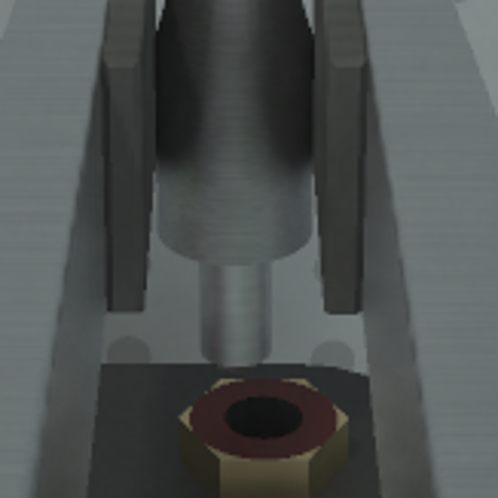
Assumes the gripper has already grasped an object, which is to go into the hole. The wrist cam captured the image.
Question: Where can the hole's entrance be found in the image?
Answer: x=263, y=417
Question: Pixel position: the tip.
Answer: x=236, y=357
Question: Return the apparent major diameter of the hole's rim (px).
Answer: 78
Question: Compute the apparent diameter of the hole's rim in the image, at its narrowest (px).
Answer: 43
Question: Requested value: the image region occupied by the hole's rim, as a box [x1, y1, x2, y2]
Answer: [224, 396, 302, 439]
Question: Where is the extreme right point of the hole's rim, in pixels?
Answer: x=302, y=418
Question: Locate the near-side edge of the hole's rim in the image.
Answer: x=263, y=439
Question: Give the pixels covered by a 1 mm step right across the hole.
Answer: 13.1
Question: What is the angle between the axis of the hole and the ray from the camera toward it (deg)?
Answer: 57.6
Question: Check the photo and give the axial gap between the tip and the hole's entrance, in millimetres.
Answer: 4.6
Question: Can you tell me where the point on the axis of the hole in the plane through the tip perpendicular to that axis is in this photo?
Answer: x=264, y=365
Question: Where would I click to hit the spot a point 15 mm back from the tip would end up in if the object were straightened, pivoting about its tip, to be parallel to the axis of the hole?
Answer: x=236, y=179
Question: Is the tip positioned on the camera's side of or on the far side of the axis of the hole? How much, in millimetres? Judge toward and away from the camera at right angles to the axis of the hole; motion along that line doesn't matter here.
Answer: 1.1 mm to the far side
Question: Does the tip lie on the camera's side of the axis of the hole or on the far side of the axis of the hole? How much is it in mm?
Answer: 1.1 mm to the far side
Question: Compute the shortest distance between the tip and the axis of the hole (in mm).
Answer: 2.4
